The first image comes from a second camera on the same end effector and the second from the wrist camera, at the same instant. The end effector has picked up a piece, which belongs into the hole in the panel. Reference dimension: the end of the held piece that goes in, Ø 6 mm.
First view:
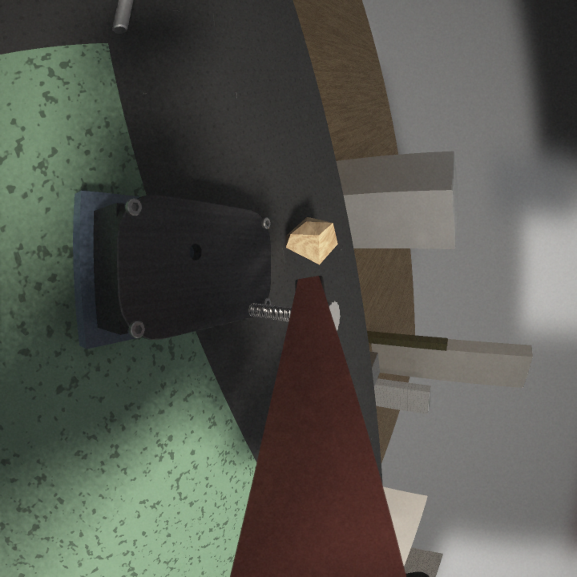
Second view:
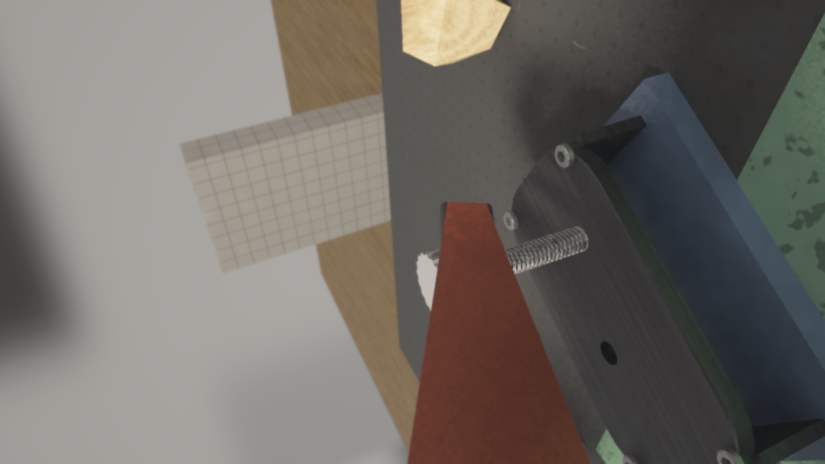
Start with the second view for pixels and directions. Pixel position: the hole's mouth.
(608,353)

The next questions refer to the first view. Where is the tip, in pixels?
(252,309)

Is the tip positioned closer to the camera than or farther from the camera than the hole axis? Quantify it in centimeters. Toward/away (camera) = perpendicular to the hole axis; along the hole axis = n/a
2.73 cm farther

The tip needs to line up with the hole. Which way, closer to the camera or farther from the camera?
Closer

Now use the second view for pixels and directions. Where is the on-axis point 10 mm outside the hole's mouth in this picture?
(575,367)

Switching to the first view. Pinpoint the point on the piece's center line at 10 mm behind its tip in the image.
(271,312)

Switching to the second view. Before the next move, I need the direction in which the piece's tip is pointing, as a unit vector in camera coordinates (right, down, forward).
[0.91, -0.26, 0.32]

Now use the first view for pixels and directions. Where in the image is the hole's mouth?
(195,252)

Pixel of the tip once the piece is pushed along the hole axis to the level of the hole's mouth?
(239,308)

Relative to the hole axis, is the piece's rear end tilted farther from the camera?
Yes

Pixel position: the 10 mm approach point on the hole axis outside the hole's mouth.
(214,251)

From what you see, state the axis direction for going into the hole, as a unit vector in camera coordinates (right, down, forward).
[-0.85, -0.05, 0.52]

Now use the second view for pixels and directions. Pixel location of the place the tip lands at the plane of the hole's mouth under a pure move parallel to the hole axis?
(606,228)

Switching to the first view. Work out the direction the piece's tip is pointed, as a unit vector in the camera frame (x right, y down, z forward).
[-0.86, -0.08, 0.50]

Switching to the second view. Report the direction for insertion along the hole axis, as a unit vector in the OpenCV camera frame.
[0.91, -0.30, 0.29]

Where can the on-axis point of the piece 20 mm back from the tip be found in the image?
(503,263)

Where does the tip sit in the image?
(580,238)
